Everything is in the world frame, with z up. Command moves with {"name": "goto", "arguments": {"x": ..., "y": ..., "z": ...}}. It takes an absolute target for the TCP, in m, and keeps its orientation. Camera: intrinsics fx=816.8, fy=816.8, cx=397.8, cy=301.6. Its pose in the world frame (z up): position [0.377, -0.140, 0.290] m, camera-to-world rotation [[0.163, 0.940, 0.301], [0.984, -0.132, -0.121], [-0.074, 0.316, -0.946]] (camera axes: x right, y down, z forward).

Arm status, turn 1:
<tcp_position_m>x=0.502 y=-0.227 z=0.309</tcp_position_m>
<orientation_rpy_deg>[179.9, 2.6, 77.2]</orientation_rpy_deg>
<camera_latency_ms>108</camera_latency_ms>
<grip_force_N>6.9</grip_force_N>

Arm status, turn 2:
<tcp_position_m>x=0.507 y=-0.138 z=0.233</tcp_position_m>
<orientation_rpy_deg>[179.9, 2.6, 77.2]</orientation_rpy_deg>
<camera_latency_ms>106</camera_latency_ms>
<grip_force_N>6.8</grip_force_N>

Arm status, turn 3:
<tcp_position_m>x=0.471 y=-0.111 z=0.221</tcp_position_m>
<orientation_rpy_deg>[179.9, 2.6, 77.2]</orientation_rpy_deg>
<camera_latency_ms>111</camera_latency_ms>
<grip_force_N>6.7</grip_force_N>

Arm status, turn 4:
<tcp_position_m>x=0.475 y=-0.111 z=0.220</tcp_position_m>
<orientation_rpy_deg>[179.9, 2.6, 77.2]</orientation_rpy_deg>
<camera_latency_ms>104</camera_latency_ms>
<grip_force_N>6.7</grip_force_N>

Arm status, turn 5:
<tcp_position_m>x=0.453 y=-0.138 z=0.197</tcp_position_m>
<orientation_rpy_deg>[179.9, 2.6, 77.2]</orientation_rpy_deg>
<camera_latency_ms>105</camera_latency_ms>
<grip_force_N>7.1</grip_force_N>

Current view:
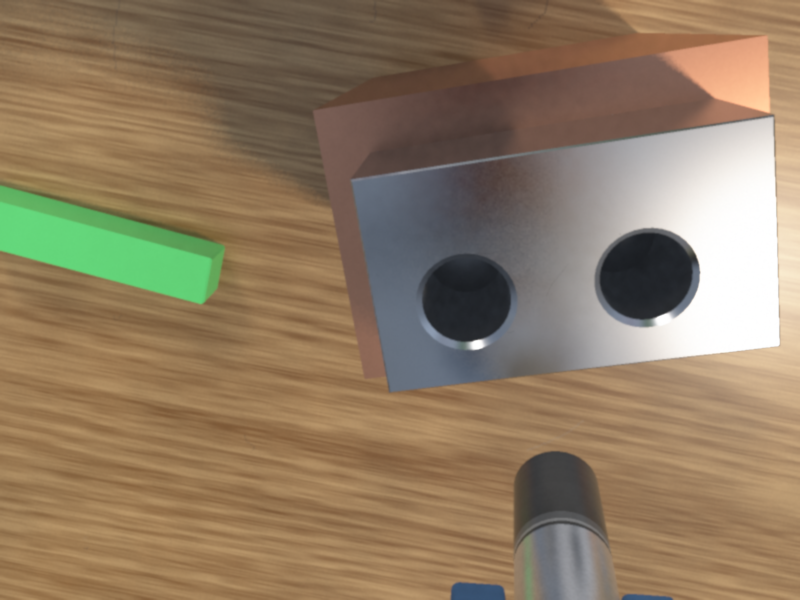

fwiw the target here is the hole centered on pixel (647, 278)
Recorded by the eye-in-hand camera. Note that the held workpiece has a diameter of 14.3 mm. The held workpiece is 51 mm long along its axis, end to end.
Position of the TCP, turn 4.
x=0.475 y=-0.111 z=0.220
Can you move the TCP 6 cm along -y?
{"name": "goto", "arguments": {"x": 0.453, "y": -0.198, "z": 0.197}}
